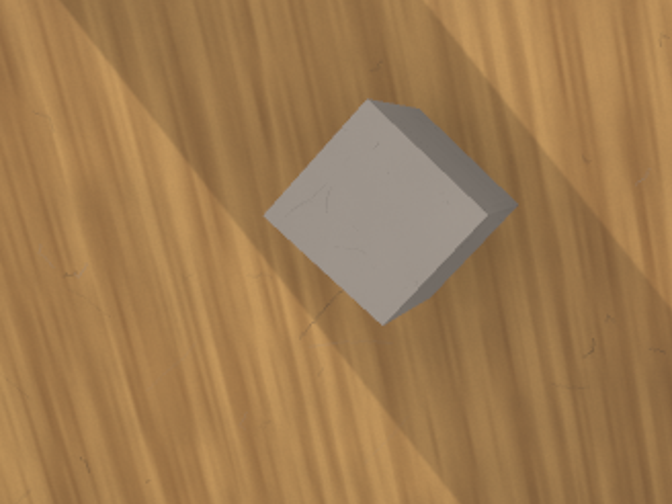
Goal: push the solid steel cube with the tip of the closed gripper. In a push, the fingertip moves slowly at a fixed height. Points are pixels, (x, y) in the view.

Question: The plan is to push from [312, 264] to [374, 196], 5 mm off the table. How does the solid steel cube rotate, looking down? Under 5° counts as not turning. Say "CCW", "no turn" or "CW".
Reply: CW
